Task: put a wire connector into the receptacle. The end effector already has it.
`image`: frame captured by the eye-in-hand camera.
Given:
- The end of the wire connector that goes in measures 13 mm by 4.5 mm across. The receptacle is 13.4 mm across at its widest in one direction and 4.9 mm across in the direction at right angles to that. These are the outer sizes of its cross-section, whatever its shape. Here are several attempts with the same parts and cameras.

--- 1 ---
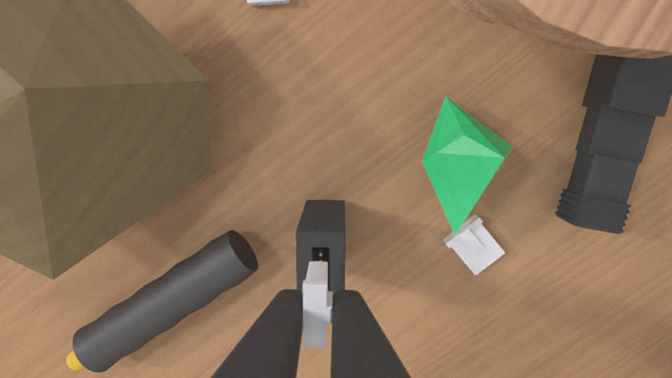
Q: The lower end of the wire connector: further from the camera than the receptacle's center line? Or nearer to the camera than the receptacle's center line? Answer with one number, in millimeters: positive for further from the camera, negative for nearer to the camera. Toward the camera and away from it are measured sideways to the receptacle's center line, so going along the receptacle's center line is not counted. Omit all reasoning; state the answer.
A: -0.1
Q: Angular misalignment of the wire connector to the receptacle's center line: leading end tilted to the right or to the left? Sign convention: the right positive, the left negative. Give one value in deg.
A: +0.1
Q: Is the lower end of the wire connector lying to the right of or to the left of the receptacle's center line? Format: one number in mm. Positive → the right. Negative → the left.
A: -0.1
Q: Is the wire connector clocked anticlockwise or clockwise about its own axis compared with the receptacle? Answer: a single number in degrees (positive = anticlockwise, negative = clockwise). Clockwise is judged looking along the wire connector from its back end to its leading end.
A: 0.0
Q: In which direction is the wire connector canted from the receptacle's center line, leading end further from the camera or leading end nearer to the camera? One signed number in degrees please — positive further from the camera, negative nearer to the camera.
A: 0.0
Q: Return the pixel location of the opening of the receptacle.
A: [320, 270]
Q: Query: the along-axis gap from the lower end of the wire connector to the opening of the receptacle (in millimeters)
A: 10.9 mm

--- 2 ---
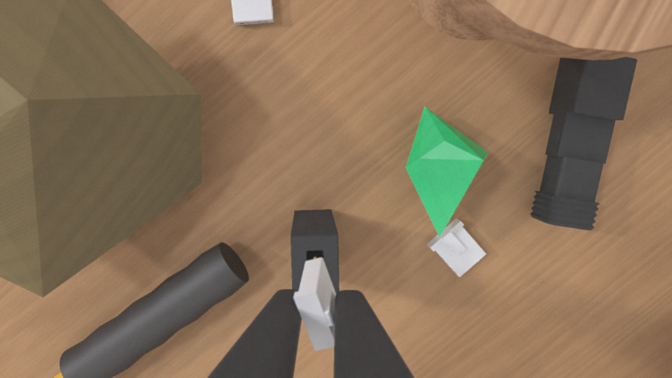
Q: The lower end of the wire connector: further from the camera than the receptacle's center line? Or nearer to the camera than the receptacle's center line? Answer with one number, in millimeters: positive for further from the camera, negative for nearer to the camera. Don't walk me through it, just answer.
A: -3.0
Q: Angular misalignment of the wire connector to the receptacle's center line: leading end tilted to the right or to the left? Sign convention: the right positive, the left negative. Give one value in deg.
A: +7.6
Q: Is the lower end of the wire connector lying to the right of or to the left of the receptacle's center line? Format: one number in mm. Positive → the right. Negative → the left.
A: +1.6
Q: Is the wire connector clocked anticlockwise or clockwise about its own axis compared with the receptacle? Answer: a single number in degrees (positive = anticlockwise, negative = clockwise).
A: +16.4
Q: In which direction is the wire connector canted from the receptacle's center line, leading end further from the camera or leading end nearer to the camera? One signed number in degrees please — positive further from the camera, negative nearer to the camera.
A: -14.0
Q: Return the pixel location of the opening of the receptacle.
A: [315, 273]
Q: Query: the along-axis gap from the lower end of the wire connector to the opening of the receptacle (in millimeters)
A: 15.0 mm
